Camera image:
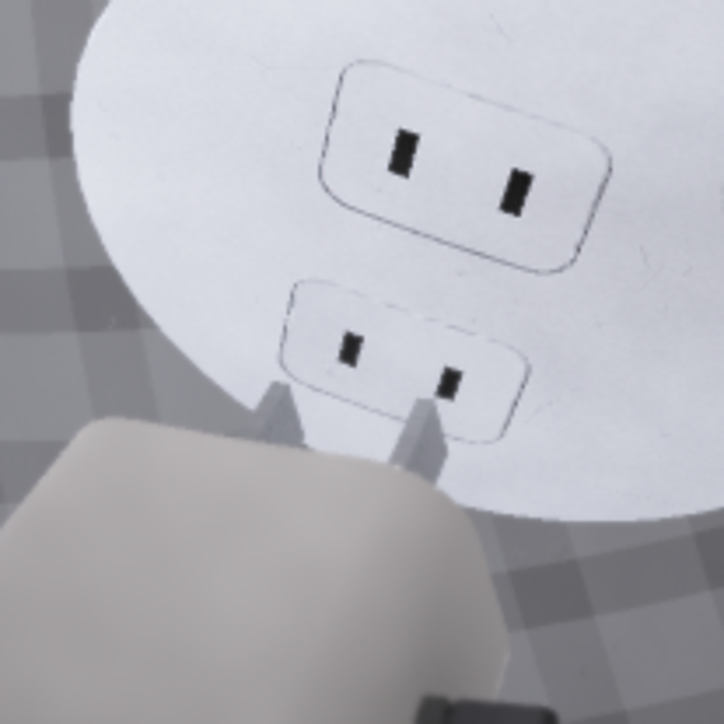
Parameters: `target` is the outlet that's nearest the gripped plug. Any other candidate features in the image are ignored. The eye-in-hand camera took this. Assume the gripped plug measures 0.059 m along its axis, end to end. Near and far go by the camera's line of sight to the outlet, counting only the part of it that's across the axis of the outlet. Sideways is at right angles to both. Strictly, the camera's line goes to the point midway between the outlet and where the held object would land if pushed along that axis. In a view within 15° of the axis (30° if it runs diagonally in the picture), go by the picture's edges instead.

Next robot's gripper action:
Swing the gripped plug's tail end 3 degrees to the right and 10 degrees away from the viewer, pivoting on its leading end. Turn it 24 degrees clockwise, as seen from its tail end. Shift the gripped plug 5.2 mm away from the viewer. Then guide it straight in.

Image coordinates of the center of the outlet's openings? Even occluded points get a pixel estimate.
[459, 173]

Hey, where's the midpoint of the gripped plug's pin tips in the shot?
[361, 415]

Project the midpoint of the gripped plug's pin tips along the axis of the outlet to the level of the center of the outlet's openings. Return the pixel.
[468, 141]

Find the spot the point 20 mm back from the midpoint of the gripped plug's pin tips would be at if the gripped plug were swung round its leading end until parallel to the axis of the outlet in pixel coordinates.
[289, 597]
